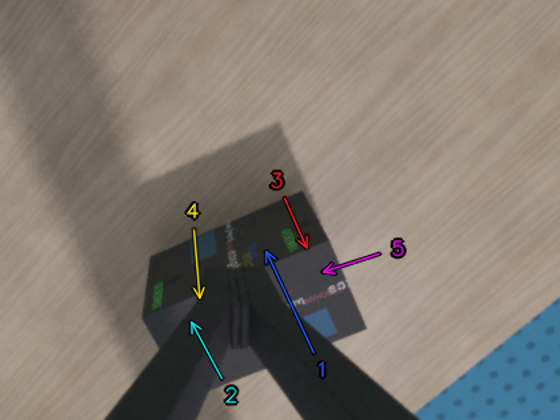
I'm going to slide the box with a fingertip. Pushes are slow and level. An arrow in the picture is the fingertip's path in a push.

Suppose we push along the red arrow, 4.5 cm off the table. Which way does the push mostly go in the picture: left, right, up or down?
down

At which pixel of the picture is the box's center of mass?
[248, 289]

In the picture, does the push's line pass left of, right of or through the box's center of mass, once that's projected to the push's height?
Right of it

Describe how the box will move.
It slides, and turns clockwise by about 20° (seen from above).
